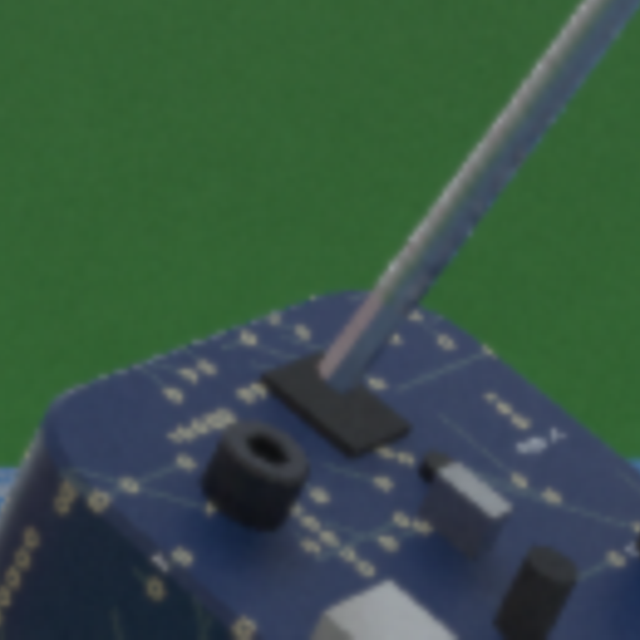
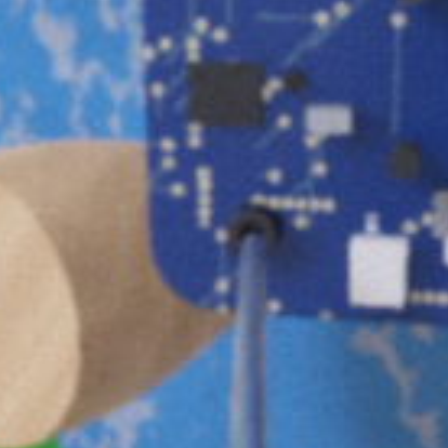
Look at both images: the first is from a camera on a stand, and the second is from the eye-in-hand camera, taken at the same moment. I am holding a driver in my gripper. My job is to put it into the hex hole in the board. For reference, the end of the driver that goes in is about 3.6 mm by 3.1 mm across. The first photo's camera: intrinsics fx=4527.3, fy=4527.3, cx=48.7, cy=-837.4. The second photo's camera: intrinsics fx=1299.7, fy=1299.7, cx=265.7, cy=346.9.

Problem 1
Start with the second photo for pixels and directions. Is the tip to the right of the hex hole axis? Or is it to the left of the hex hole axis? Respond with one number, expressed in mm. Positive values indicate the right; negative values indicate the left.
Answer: +2.2
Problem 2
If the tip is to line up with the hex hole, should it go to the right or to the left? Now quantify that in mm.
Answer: Left, 2.2 mm
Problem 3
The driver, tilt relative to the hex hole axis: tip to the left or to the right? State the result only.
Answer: Left
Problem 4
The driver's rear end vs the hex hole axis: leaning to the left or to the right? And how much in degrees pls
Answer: Right, 10.3°
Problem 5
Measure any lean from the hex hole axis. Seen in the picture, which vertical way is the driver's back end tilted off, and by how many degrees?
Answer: Down, 3.0°
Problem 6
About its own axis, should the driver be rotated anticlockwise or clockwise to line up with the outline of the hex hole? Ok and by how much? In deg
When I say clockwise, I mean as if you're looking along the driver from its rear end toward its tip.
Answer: Unclear from this view: probably between 25.0° clockwise and 8.0° anticlockwise. A closer look or another angle would help.
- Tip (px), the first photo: (335, 378)
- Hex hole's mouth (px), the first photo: (268, 448)
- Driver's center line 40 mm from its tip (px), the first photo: (583, 41)
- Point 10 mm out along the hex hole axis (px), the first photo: (315, 352)
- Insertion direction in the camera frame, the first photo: [-0.38, 0.88, 0.29]
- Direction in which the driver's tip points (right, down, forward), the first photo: [-0.47, 0.78, 0.42]
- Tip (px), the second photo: (254, 245)
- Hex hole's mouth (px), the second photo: (250, 236)
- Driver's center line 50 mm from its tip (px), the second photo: (249, 393)
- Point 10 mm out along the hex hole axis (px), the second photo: (237, 254)
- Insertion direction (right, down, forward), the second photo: [0.18, -0.33, 0.93]
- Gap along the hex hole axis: 8.6 mm
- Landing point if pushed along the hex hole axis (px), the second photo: (265, 229)
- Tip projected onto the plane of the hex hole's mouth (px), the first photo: (295, 461)
